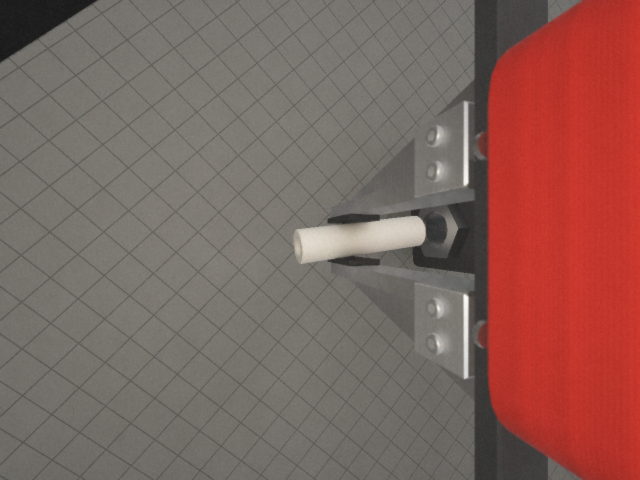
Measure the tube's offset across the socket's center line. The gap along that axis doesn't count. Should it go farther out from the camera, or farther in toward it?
Farther in toward the camera, 6.4 mm.
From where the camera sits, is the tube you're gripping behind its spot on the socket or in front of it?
Behind
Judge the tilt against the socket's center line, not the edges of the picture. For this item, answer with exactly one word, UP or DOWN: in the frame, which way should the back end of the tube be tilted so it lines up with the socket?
UP
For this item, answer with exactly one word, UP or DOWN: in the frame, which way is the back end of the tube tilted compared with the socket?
DOWN
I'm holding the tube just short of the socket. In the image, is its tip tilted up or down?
Up
